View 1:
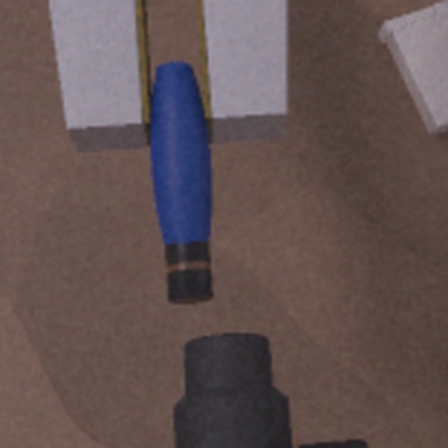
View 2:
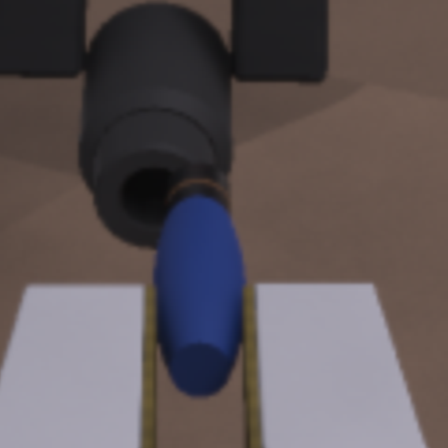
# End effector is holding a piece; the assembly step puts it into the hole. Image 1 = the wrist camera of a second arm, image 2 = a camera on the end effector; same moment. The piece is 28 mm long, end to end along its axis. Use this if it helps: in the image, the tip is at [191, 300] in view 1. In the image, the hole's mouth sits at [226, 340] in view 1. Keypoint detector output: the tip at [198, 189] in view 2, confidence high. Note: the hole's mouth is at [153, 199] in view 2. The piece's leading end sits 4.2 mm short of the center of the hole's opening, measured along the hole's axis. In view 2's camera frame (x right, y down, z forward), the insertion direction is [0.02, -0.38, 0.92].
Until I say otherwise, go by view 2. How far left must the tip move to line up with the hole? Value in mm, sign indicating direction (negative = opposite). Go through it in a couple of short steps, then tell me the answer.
Tip at [198, 189], hole at [153, 199]
Gap along the axis ≈ 4.2 mm
Pushed straight in, it lands at [198, 163]
Its miss has a component of 43.7 px right
Scale that way ≈ 12.56 px/mm
Offset = 43.7 / 12.56 = 3.5 mm
=> 3.5
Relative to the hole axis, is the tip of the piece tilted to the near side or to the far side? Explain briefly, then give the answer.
If it were straight, the piece would be seen about 30° from end-on
It's seen about 27° from end-on
Its tail end leans 30 - 27 = 3° to the near side, so its tip points to the far side
=> far side
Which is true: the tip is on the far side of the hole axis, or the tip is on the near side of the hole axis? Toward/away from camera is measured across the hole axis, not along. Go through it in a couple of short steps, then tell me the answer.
View 2: tip at [198, 189], hole at [153, 199]
View 1: tip at [191, 300], hole at [226, 340]
Let g be the gap along the axis, d the offset away from view 2's camera, and s the offset to the right in view 2
s ≈ 3.5 mm
In view 2 it looks -0.8 mm out along the axis: 0.5 g + 0.87 d - 0.01 s = -0.8
In view 1 it looks 4.7 mm out along the axis: 0.99 g - 0.17 d = 4.7
Solving: g = 4.2 mm, d = -3.3 mm
=> near side
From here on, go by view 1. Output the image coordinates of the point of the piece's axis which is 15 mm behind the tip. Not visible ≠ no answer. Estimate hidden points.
[181, 170]
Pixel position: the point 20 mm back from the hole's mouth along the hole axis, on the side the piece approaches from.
[213, 172]
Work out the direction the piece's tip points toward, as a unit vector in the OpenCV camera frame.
[0.09, 0.96, -0.27]
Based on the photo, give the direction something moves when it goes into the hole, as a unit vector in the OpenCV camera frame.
[0.09, 0.94, -0.32]
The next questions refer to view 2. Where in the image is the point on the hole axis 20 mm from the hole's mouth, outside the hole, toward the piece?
[150, 335]
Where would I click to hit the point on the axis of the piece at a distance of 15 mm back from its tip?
[199, 282]
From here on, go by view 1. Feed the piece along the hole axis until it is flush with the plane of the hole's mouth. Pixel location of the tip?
[193, 338]
